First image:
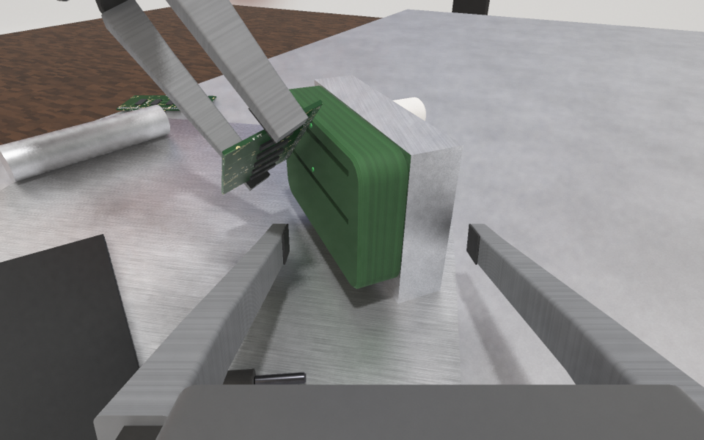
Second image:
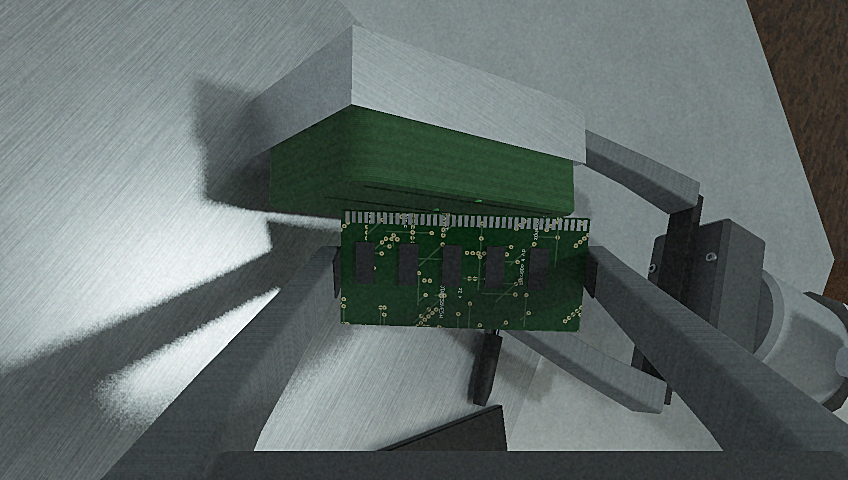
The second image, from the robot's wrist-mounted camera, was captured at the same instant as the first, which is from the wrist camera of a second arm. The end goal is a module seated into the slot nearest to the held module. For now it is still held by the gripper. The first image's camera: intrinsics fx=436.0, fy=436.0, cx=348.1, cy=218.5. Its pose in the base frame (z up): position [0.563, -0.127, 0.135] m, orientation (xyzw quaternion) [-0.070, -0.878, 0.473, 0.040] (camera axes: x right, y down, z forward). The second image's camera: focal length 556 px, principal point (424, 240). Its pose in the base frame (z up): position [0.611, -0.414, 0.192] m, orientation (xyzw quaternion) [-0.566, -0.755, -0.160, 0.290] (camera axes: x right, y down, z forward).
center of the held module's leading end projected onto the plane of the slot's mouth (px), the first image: (310, 133)
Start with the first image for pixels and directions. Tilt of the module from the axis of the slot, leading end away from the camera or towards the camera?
away
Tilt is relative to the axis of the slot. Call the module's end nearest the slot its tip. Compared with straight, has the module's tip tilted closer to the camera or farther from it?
Farther from the camera.
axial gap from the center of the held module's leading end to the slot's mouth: 4.0 mm
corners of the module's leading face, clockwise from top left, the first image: (319, 101), (322, 105), (289, 157), (287, 154)
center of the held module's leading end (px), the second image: (465, 214)
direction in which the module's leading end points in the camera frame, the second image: [0.04, -0.98, -0.21]
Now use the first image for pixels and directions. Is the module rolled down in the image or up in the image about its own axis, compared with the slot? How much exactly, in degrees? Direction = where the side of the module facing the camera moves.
38 deg up
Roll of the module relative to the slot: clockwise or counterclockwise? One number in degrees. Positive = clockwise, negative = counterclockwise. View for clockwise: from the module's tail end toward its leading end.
-38
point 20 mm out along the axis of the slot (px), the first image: (266, 141)
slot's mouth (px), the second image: (469, 202)
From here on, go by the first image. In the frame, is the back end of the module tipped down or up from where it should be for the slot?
down
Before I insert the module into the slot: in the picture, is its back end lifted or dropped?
Dropped
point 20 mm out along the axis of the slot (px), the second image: (469, 264)
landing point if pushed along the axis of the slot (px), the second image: (465, 201)
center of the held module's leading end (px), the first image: (301, 134)
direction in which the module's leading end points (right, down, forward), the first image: [0.81, -0.51, 0.29]
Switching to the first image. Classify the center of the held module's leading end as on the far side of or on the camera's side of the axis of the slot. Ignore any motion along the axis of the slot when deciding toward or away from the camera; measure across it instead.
far side
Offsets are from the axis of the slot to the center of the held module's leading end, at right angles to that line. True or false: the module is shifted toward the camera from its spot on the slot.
False
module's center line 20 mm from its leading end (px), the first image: (261, 156)
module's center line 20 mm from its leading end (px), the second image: (462, 274)
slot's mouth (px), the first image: (311, 134)
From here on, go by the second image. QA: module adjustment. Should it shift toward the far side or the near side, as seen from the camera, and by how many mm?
Far side, 1.1 mm
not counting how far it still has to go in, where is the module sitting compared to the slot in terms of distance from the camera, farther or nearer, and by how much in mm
nearer, 1.1 mm
